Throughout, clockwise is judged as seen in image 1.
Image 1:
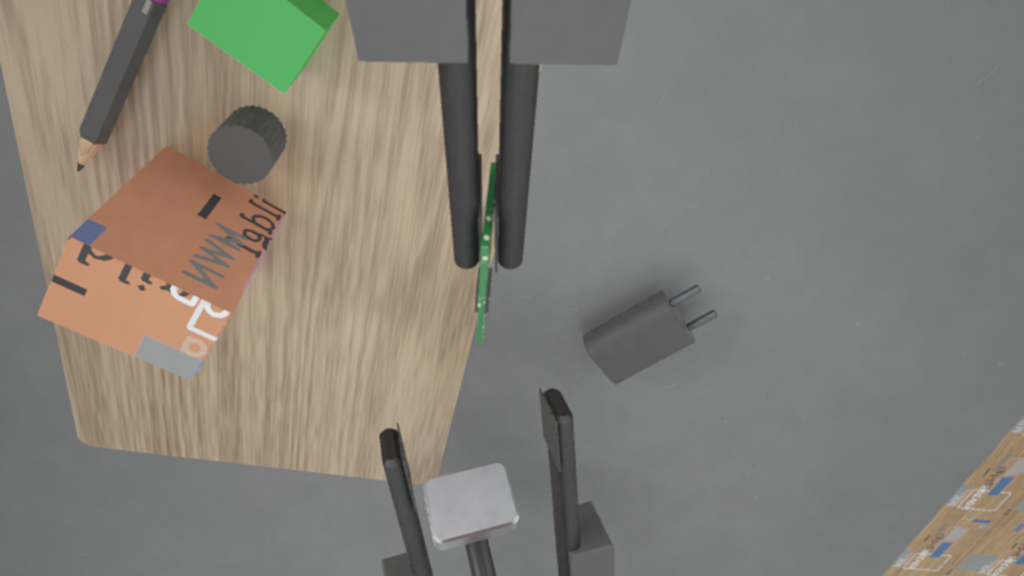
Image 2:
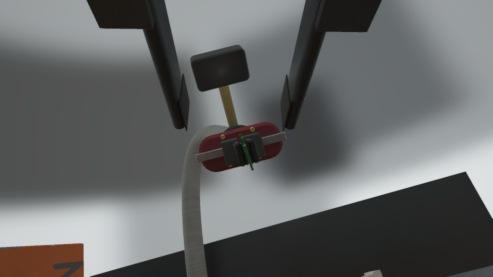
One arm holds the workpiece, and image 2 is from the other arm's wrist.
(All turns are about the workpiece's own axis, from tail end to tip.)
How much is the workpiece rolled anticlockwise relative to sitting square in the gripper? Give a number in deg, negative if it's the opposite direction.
-4.8
